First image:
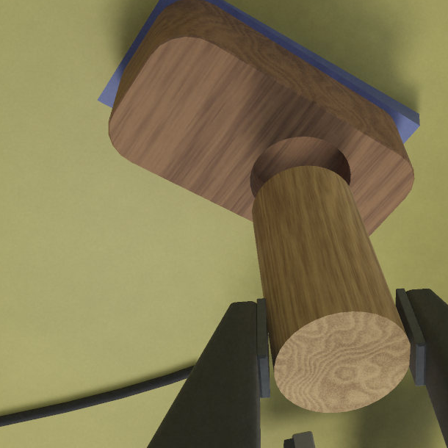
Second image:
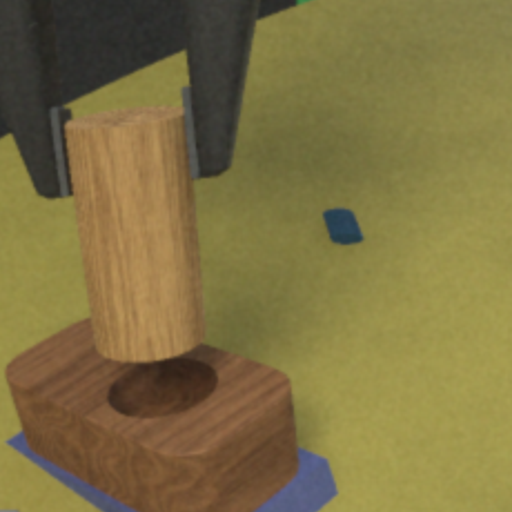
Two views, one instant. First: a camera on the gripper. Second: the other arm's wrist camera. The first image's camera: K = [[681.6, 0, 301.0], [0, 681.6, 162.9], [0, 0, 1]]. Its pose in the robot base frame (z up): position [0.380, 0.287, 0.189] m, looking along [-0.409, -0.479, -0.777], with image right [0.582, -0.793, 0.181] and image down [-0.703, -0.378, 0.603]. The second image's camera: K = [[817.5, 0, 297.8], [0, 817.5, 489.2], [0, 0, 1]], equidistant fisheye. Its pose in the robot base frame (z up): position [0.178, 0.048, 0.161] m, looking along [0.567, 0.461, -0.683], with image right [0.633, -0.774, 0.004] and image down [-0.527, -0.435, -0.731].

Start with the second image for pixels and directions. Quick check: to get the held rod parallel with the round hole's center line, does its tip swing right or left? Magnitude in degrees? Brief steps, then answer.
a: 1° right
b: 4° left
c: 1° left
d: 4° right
Tip at [150, 337]
50 mm back along its center line: [129, 148]
If it were straight, that would be at [115, 152]
The difference has a component of 14.6 px right
At about 4.26 px/mm, that's 14.6 / 4.26 = 3.4 mm
Its tail end leans asin(3.4 / 50) = 4° that way, so its tip points left
Answer: d
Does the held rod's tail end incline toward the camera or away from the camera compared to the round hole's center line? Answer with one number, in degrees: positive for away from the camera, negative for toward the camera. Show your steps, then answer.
If it were straight, the held rod would be seen about 63° from end-on
It's seen about 66° from end-on
Its tail end leans 66 - 63 = 3° away from the camera, so its tip points toward the camera
Answer: +3
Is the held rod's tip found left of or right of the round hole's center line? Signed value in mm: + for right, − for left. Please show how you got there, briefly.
Tip at [150, 337], round hole at [162, 386]
Gap along the axis ≈ 15.1 mm
Pushed straight in, it lands at [160, 386]
Its miss has a component of 1.6 px left
Scale that way ≈ 3.71 px/mm
Offset = 1.6 / 3.71 = 0.4 mm
Answer: -0.4
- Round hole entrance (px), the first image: [300, 179]
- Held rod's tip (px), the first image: [303, 210]
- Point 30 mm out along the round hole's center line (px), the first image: [310, 245]
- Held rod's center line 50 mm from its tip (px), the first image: [336, 337]
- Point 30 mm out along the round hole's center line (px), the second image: [142, 285]
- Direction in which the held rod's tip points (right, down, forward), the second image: [0.03, 0.82, 0.58]
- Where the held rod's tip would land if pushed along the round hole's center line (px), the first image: [298, 179]
